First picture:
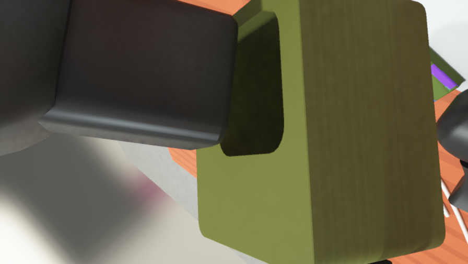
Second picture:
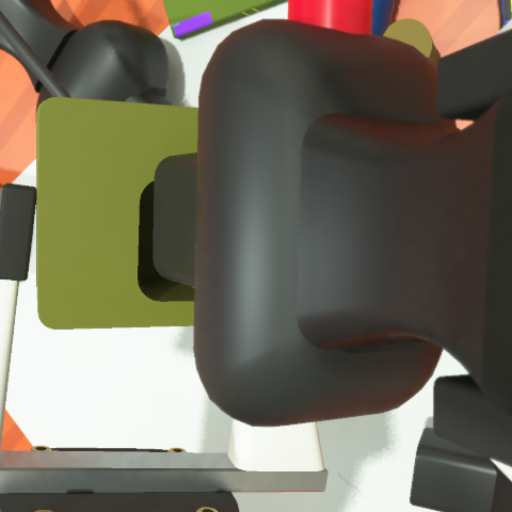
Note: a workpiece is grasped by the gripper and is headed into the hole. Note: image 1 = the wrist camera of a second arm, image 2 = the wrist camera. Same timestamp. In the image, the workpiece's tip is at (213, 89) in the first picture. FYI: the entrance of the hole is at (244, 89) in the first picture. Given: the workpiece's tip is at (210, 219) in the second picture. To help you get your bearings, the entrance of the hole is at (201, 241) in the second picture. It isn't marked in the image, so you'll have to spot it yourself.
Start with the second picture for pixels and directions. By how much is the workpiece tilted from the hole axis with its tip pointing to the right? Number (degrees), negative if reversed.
-9.5

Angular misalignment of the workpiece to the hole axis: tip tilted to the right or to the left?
Left

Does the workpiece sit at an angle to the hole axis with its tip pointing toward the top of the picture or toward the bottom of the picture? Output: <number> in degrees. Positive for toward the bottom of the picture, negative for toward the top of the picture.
+5.4

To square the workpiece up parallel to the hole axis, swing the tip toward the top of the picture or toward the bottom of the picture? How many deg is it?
Up, 5.4°

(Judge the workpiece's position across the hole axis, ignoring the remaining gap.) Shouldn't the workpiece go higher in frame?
No

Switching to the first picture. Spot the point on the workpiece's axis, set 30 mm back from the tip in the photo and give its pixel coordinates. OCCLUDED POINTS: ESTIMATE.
(48, 57)

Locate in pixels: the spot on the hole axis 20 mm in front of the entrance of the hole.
(139, 83)

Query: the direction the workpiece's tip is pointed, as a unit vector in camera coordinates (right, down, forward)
[0.93, 0.15, 0.34]

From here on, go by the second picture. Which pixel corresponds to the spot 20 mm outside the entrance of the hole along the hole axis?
(224, 259)

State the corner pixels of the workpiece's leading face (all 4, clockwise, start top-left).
(155, 157), (264, 164), (261, 275), (153, 277)

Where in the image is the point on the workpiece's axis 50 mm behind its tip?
(342, 229)

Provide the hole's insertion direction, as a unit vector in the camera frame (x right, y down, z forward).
[-0.35, -0.19, 0.92]

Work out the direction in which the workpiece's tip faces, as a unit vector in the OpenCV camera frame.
[-0.50, -0.09, 0.86]

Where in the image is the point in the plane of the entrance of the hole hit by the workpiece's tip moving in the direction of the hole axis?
(206, 216)

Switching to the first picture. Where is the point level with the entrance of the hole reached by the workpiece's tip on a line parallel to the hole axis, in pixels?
(232, 90)

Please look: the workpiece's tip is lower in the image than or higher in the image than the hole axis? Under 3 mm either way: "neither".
neither

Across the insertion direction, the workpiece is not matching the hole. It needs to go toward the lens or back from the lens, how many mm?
Toward the lens, 5.3 mm.

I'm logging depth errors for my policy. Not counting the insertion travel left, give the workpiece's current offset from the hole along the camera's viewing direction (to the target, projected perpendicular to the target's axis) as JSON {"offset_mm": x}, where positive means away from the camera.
{"offset_mm": 5.3}
